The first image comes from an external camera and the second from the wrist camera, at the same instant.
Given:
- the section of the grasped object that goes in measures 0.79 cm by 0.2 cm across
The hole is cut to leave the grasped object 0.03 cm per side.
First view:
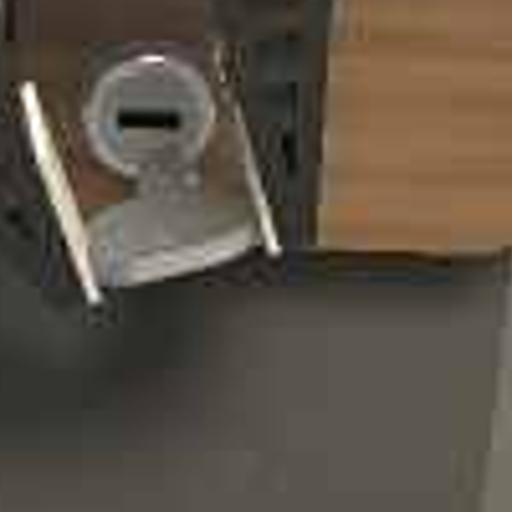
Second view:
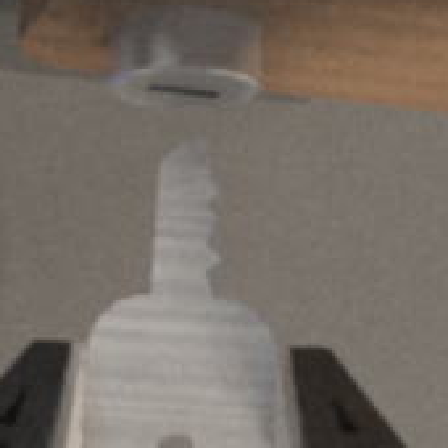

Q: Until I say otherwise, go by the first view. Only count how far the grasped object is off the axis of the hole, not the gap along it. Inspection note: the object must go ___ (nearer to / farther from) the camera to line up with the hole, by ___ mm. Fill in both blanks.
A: Nearer to, 2.7 mm
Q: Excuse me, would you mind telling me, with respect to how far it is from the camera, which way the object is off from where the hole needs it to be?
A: Too far from the camera
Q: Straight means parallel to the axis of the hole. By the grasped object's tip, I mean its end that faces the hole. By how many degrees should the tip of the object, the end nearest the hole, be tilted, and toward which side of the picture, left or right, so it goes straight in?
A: 2.7° to the left
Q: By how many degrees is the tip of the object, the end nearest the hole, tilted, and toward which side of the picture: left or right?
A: 2.7° to the right
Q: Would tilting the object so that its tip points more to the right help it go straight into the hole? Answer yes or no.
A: no
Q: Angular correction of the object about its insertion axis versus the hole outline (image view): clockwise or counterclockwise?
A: clockwise
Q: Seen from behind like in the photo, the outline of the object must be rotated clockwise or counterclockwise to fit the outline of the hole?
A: clockwise
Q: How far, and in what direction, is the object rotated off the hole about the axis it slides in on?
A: 18.8 degrees counterclockwise
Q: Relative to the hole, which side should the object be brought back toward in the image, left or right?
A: Left
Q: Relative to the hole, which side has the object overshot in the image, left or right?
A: Right
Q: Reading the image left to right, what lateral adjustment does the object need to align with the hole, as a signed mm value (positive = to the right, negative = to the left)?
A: -1.7 mm
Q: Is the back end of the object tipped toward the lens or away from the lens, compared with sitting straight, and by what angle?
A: Toward the lens, 2.2°
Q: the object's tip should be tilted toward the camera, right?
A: yes
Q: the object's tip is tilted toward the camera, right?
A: no
